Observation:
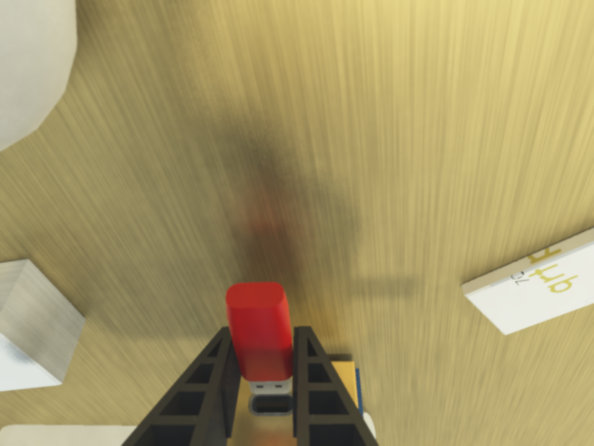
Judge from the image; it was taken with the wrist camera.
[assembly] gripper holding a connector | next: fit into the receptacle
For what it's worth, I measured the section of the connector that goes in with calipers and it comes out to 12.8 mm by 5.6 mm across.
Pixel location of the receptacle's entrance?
(272, 403)
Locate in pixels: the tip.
(271, 385)
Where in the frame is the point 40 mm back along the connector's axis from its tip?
(256, 306)
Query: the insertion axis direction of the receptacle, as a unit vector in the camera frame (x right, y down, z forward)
[0.01, 0.70, 0.71]
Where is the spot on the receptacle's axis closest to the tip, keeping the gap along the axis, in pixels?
(270, 389)
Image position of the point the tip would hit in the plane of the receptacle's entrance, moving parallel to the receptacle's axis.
(272, 399)
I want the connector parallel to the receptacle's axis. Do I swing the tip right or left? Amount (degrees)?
Left, 2°
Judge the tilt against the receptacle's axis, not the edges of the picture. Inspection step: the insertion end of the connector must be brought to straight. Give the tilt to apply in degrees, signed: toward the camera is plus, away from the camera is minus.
-3°
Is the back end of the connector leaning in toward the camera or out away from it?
away
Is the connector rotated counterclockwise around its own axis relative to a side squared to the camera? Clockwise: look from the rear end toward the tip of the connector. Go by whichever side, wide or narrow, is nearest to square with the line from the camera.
No
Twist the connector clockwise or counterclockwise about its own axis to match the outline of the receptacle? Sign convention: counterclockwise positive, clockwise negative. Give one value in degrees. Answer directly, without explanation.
0
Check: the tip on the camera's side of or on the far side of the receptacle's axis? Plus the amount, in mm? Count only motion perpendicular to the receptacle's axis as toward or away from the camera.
Far side, 1.2 mm
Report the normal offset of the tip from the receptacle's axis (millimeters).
1.2 mm
